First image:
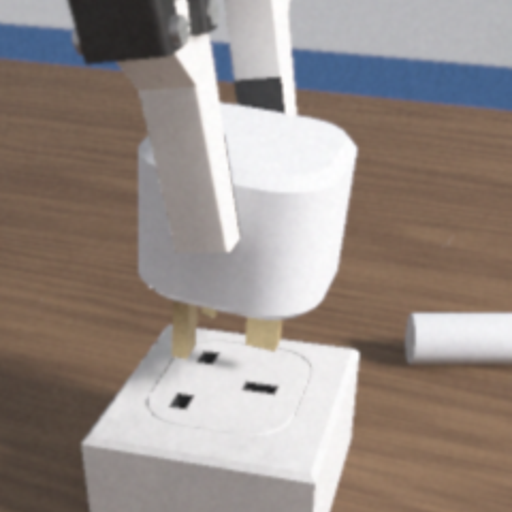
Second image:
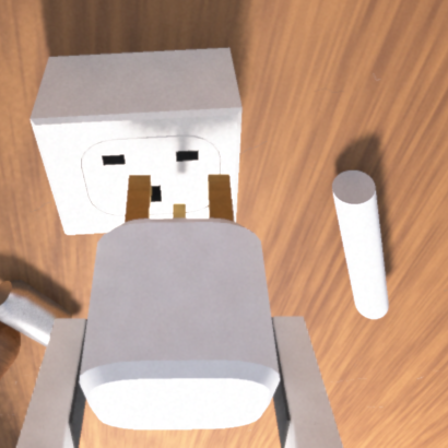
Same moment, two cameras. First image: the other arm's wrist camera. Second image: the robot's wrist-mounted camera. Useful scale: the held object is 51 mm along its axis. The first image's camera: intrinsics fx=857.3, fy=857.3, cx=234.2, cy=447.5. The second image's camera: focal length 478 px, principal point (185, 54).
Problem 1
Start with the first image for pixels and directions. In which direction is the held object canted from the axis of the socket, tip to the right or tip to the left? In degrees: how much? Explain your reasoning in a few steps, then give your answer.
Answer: Tip at (233, 339)
50 mm back along its center line: (250, 143)
If it were straight, that would be at (233, 138)
The difference has a component of 16.5 px to the right
At about 4.58 px/mm, that's 16.5 / 4.58 = 3.6 mm
Its tail end leans asin(3.6 / 50) = 4° that way, so its tip points to the left
Answer: 4° left

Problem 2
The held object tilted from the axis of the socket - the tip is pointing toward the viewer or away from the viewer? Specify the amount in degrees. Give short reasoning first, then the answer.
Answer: Tip at (233, 339)
50 mm back along its center line: (250, 143)
If it were straight, that would be at (233, 138)
The difference has a component of 4.0 px toward the viewer
At about 1.36 px/mm, that's 4.0 / 1.36 = 2.9 mm
Its tail end leans asin(2.9 / 50) = 3° that way, so its tip points away from the viewer
Answer: 3° away

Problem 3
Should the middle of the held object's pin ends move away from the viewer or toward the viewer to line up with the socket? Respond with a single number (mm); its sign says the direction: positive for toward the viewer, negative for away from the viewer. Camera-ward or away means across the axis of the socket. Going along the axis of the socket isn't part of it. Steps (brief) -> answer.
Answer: The first image: tip at (233, 339), socket at (231, 383)
The second image: tip at (179, 195), socket at (152, 178)
Let g be the gap along the axis, d the offset away from the first image's camera, and s the offset to the right in the first image
s ≈ 0.6 mm
In the first image it looks 11.3 mm out along the axis: 0.85 g + 0.53 d = 11.3
In the second image it looks 7.9 mm across the axis (right is positive): 0.94 d + 0.35 s = 7.9
Solving: g = 8.2 mm, d = 8.2 mm
Answer: 8.2
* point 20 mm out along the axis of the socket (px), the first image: (231, 312)
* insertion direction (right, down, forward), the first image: [0.00, 0.81, 0.59]
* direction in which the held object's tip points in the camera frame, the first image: [-0.07, 0.77, 0.63]
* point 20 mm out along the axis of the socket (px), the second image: (152, 236)
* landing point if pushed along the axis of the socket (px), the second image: (178, 173)
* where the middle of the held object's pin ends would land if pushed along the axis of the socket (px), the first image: (233, 367)
